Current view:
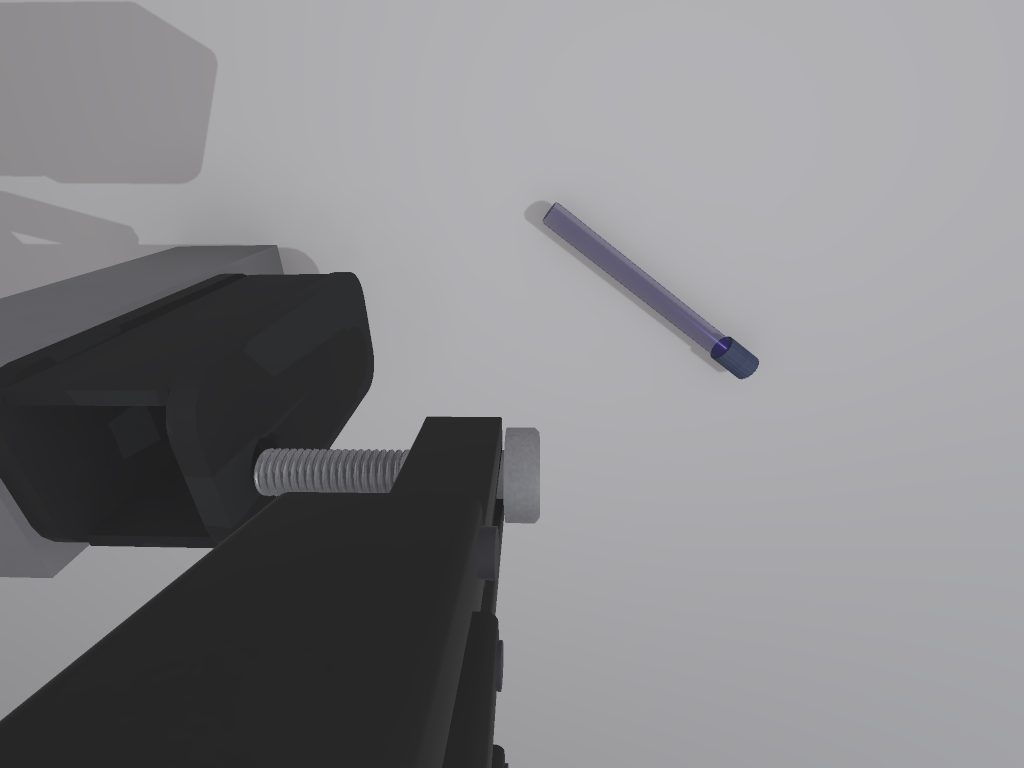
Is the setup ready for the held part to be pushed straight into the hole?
Not yet. Move the held part 2.2 mm up in the image and 2.9 mm farther from the camera. Then push it straight in.

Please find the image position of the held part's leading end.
[266, 471]

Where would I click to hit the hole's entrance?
[269, 461]

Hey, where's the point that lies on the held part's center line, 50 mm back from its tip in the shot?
[505, 474]

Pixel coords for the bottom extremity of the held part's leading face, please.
[264, 495]

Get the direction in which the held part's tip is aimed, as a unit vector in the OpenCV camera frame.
[-1.00, 0.00, 0.05]

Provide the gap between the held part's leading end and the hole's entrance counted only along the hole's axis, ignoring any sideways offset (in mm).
1.3 mm

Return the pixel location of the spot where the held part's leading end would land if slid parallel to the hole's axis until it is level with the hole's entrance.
[260, 471]

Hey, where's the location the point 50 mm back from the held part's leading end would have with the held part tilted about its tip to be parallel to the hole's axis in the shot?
[505, 474]

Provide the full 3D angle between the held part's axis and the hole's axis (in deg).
0°
